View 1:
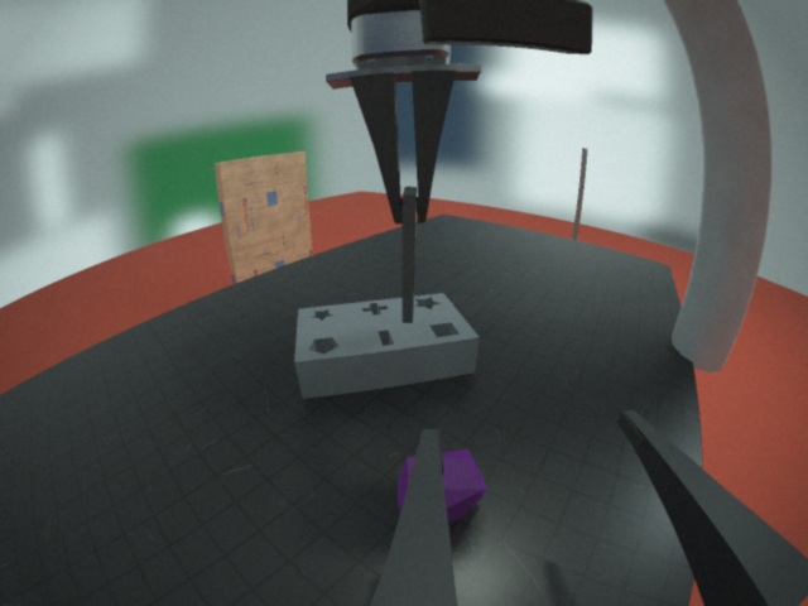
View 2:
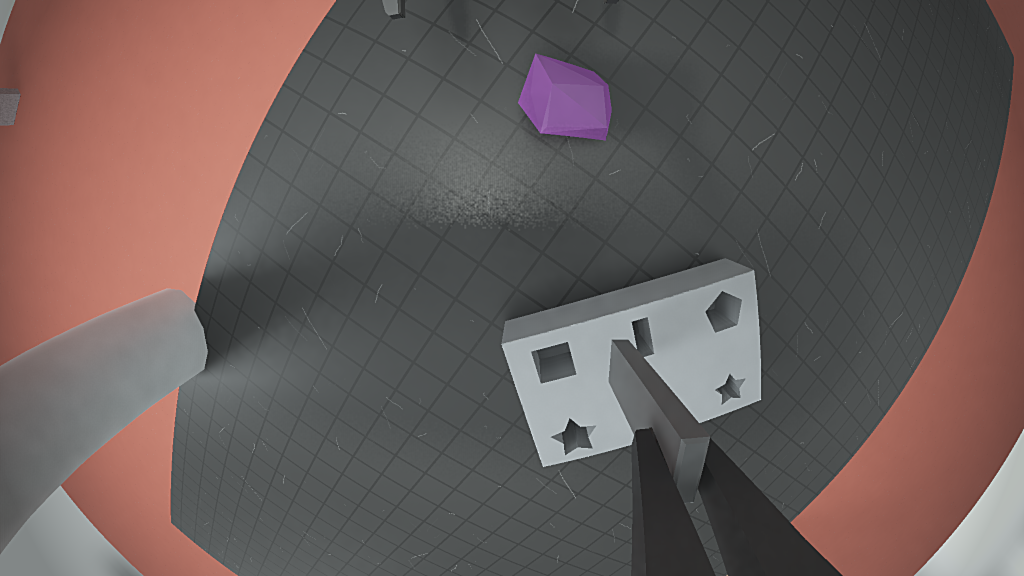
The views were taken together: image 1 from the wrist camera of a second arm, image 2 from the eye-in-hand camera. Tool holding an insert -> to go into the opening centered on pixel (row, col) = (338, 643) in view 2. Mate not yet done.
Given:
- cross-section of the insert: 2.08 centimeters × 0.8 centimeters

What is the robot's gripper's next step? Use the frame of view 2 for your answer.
Tilt the insert's tail end 7° down in the image, pivoting on its tip. Turn it 17° counterclockwise, as seen from its tail end. Move the insert 17.0 mm right and 4.1 mm up in the image. Then guide it straight in.
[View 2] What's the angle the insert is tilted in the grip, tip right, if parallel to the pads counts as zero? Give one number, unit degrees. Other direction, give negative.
4
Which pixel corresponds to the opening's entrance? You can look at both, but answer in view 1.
(385, 337)
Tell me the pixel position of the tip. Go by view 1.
(408, 315)
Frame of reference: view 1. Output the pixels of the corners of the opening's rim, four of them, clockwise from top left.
(377, 331), (388, 329), (394, 344), (382, 345)
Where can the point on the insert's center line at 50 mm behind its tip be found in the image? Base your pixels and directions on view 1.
(409, 255)
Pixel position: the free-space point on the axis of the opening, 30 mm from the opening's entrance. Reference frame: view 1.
(384, 302)
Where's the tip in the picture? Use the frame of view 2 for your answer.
(617, 360)
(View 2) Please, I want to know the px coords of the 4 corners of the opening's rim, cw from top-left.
(631, 321), (647, 316), (654, 354), (638, 358)
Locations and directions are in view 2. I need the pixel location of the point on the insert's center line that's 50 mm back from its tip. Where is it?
(645, 403)
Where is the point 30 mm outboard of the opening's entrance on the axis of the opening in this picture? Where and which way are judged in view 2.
(660, 362)
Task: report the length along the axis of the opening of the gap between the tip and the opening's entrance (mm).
17.5 mm
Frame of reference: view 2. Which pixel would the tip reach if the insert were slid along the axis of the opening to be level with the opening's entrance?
(610, 345)
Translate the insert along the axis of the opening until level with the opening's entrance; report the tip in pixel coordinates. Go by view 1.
(407, 335)
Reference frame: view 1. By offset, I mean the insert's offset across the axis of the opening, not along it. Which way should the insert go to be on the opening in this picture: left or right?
left
